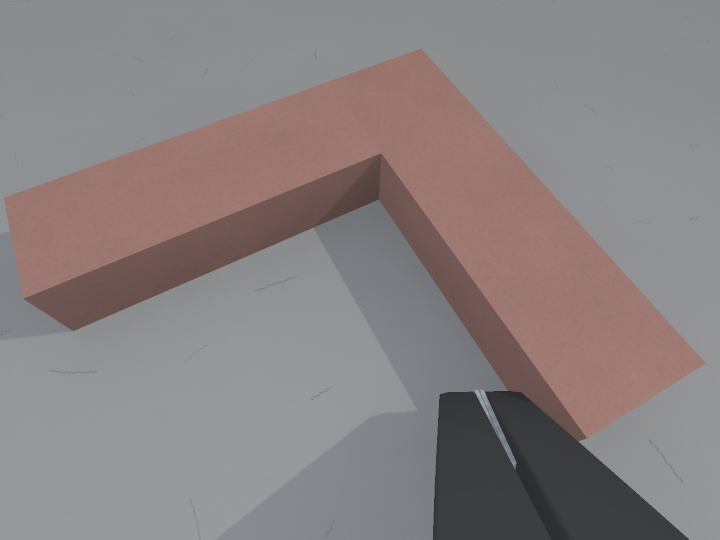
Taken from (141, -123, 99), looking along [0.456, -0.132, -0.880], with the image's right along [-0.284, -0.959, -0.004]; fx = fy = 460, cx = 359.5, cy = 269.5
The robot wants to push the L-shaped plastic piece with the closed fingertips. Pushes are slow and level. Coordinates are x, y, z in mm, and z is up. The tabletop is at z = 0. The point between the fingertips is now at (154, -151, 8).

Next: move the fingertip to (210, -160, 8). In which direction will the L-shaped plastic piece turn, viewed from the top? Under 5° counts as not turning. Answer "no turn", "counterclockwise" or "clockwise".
counterclockwise

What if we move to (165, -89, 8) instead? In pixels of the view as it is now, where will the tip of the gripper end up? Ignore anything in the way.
(147, 437)
